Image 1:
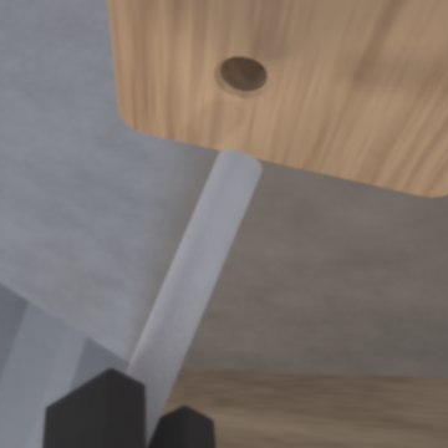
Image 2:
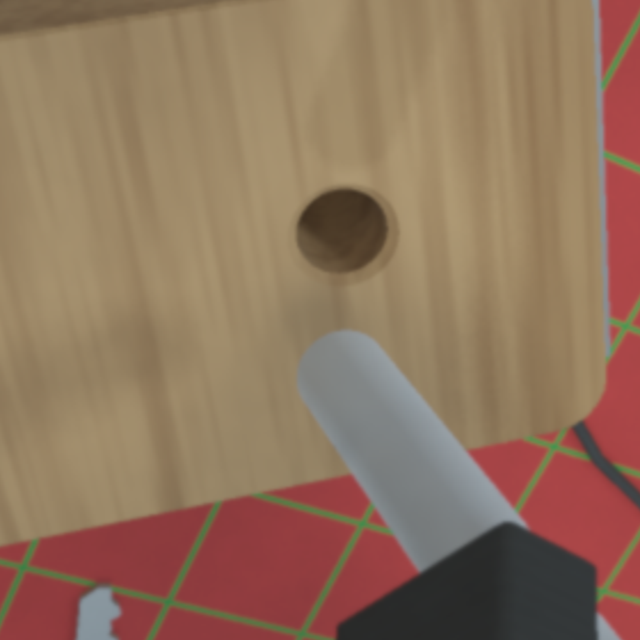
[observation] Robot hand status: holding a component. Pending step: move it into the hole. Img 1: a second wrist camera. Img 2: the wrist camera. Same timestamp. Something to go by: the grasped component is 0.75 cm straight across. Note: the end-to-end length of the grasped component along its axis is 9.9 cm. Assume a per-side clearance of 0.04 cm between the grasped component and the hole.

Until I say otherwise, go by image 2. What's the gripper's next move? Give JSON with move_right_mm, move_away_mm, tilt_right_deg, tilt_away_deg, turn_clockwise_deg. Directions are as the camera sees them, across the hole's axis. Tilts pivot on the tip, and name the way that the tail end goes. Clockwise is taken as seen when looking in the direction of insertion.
{"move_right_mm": 4.3, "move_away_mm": -1.8, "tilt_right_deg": -8, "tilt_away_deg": 6, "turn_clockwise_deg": 0}
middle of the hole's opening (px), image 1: (242, 78)
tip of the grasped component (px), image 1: (240, 162)
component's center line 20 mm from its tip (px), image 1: (193, 274)
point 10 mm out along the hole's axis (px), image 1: (227, 126)
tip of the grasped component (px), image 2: (342, 374)
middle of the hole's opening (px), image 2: (344, 236)
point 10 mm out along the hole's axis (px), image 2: (366, 290)
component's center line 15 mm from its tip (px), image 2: (399, 451)
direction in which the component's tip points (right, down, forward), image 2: [-0.38, -0.46, 0.81]
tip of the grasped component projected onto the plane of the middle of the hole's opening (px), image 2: (304, 270)
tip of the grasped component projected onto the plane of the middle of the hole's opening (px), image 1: (266, 72)
